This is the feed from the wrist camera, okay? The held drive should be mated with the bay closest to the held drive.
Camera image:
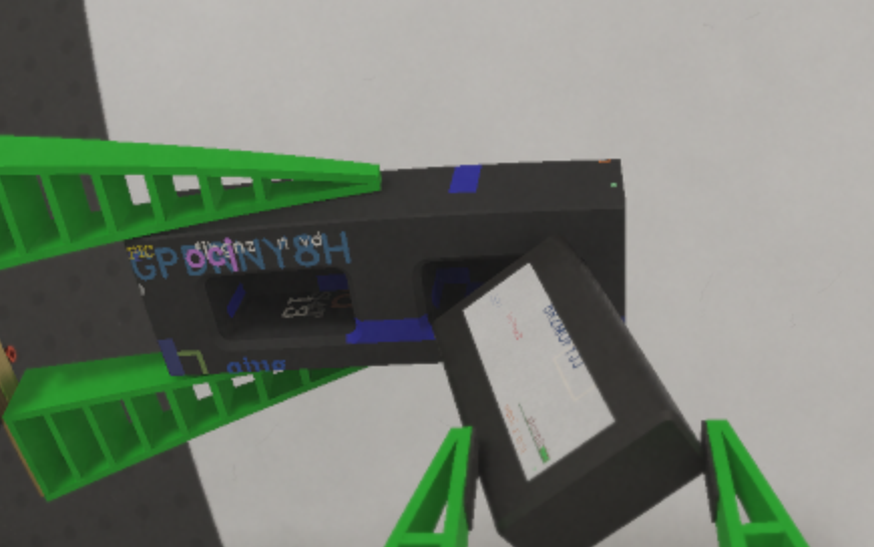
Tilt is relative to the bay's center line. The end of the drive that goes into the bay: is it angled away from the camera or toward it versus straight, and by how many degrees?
Away from the camera, 3°

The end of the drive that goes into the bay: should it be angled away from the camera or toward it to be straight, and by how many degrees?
Toward the camera, 3°

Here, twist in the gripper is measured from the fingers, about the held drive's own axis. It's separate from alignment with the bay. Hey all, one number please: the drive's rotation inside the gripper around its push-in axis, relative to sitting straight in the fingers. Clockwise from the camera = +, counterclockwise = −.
-30°

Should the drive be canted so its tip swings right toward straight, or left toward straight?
Right

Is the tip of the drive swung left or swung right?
It's swung left.

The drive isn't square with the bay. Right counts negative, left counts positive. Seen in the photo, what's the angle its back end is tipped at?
-16°

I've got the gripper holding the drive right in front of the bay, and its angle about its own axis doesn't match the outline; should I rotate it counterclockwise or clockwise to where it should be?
Rotate it 30° clockwise.

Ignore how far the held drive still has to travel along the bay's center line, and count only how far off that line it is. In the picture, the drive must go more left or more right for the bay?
More left

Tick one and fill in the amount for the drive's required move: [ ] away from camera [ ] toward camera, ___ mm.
Away from camera, 2.5 mm

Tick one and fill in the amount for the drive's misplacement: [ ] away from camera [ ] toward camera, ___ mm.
Toward camera, 2.5 mm
